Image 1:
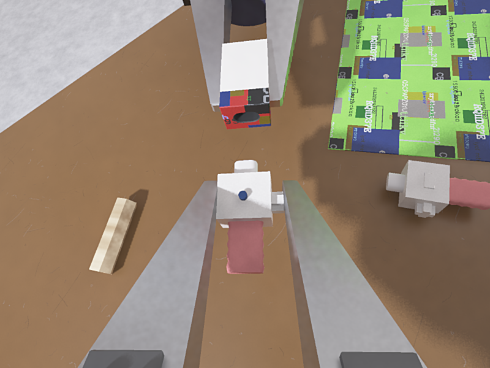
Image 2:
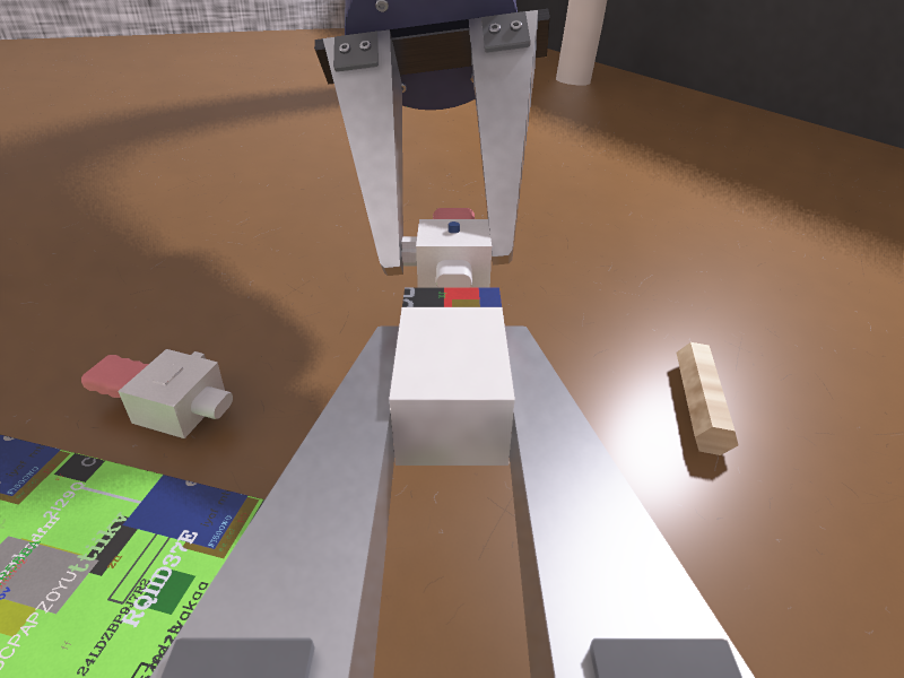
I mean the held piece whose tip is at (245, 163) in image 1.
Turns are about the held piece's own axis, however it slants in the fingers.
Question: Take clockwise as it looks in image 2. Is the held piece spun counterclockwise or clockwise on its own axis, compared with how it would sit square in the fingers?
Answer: clockwise
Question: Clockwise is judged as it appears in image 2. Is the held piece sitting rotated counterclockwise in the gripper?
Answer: no
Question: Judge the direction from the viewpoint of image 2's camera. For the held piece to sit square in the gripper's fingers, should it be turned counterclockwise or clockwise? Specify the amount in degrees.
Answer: counterclockwise, 7°
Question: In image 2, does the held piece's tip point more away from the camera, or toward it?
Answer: toward
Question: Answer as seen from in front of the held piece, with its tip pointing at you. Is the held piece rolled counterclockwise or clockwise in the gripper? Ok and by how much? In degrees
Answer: clockwise, 7°
